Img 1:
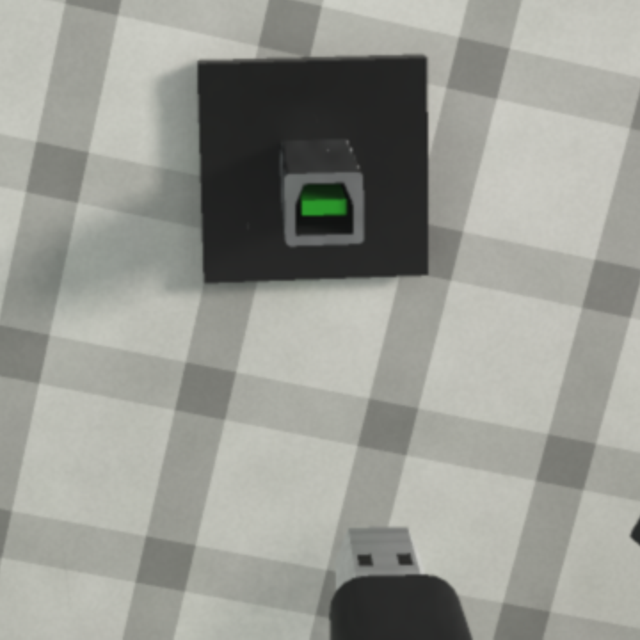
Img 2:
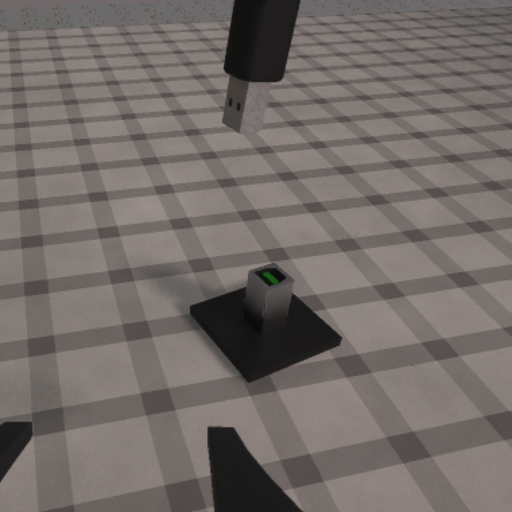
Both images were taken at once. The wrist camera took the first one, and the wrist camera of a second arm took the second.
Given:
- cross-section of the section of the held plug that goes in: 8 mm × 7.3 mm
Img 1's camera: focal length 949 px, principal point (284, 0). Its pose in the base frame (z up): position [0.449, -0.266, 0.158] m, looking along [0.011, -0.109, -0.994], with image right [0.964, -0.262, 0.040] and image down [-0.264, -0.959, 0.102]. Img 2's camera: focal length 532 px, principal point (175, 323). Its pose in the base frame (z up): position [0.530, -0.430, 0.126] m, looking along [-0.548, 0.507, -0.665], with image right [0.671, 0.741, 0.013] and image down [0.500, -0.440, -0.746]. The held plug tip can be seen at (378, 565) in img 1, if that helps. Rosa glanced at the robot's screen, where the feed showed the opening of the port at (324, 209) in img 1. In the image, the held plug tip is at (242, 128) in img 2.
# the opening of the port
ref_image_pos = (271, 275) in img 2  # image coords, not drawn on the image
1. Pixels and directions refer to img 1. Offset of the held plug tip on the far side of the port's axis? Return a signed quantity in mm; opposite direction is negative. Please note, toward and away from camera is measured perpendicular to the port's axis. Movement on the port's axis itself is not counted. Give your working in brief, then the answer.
Img 1: tip at (378, 565), port at (324, 209)
Img 2: tip at (242, 128), port at (271, 275)
Let g be the gap along the axis, d the offset away from img 1's camera, and s the offset to the right in img 1
s ≈ -2.8 mm
In img 1 it looks 33.0 mm out along the axis: 0.32 g + 0.95 d + 0.03 s = 33.0
In img 2 it looks 34.8 mm out along the axis: 0.81 g - 0.46 d - 0.36 s = 34.8
Solving: g = 51.6 mm, d = 17.4 mm
So: 17.4

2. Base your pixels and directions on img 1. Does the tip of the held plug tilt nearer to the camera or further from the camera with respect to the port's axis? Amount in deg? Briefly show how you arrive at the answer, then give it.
If it were straight, the held plug would be seen about 37° from end-on
It's seen about 30° from end-on
Its rear end leans 37 - 30 = 7° nearer to the camera, so its tip points further from the camera
So: Further, 7°
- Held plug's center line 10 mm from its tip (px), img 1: (391, 632)
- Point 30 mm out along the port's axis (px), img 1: (345, 293)
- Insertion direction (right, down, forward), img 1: [-0.04, -0.10, 0.99]
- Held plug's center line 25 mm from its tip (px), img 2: (264, 12)
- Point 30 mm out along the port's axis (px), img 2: (285, 191)
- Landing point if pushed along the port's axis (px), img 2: (226, 292)
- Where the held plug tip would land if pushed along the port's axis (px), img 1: (330, 323)
